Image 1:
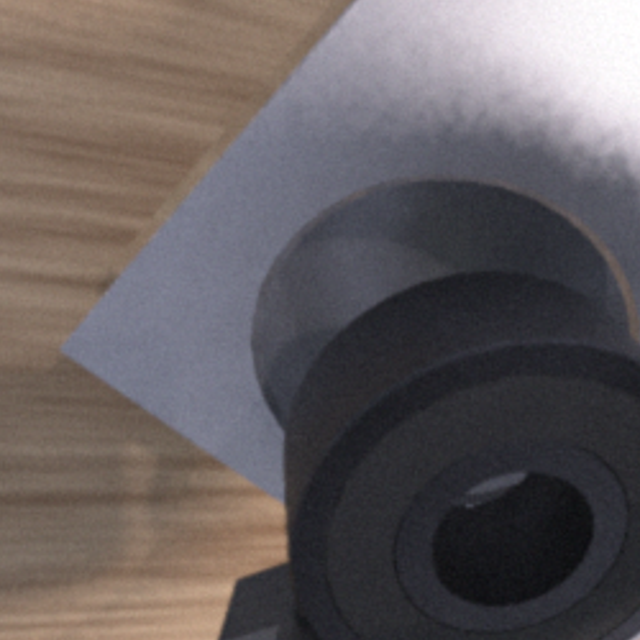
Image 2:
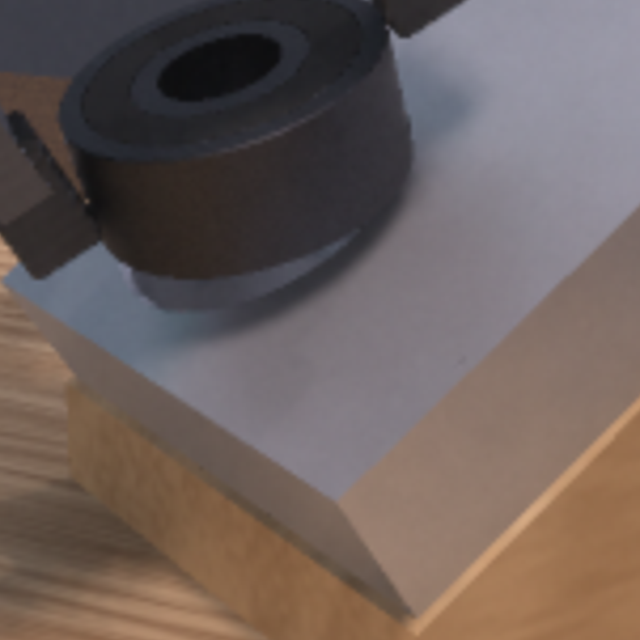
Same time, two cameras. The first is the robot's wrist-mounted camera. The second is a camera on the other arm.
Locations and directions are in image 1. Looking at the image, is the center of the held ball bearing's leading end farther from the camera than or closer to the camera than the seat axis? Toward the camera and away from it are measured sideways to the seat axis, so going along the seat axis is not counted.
Farther

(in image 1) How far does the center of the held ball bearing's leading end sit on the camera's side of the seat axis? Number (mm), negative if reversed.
-7.1

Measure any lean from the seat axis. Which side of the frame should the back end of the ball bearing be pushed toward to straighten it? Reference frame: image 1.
Left

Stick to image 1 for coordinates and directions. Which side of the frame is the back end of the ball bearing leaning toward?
Right

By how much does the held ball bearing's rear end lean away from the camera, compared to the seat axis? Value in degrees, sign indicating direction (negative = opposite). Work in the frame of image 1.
-5

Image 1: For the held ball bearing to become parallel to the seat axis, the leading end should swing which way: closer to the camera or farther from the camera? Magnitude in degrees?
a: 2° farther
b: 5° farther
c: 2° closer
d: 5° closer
d
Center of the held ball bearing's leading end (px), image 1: (471, 448)
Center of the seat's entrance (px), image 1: (444, 362)
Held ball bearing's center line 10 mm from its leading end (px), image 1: (495, 501)
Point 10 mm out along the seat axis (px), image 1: (443, 414)
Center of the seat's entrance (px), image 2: (261, 194)
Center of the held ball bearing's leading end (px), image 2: (252, 182)
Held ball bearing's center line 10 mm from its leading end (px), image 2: (232, 113)
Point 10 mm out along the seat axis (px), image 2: (226, 137)
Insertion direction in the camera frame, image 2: [0.48, 0.62, 0.62]
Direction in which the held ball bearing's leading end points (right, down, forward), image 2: [0.27, 0.72, 0.64]
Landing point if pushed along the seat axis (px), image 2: (276, 220)
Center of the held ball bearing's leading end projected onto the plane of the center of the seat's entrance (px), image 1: (470, 413)
